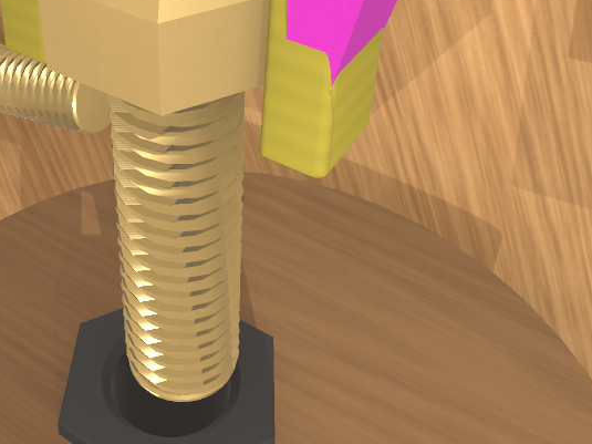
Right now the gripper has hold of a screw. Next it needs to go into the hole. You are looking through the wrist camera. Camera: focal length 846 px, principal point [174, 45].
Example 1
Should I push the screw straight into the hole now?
No. Move the screw 2 mm left and 3 mm to the near side. Then slide it straight in.
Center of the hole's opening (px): [170, 376]
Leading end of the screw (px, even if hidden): [182, 355]
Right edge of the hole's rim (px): [230, 376]
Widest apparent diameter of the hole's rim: 120 px
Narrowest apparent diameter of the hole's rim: 103 px
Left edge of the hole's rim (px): [111, 376]
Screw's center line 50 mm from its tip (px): [175, 64]
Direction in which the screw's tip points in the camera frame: [0.02, 0.84, 0.54]

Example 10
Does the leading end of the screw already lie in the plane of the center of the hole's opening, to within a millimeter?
Yes
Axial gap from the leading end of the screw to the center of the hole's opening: 0 mm
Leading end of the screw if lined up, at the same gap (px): [170, 374]
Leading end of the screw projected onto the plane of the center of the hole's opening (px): [182, 357]
